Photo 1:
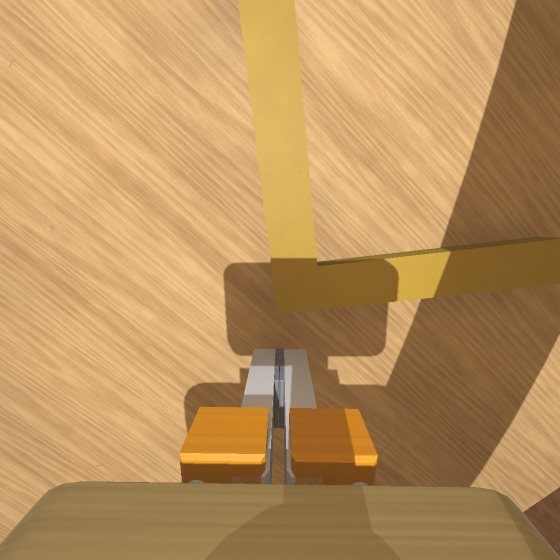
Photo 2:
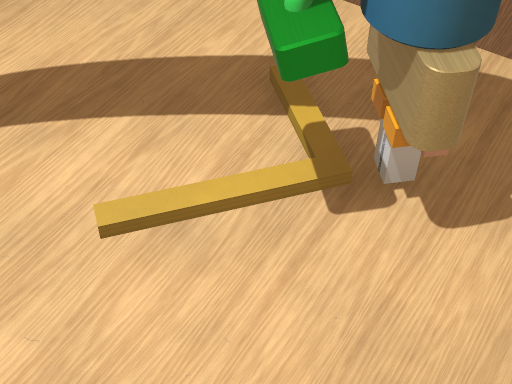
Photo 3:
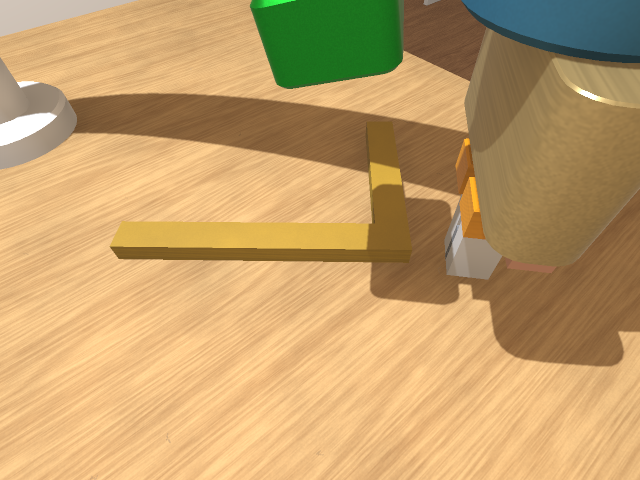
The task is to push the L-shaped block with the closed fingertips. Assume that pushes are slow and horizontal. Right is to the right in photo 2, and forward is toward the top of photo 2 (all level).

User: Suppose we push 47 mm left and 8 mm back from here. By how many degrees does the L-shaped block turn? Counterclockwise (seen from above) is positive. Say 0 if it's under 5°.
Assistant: -9
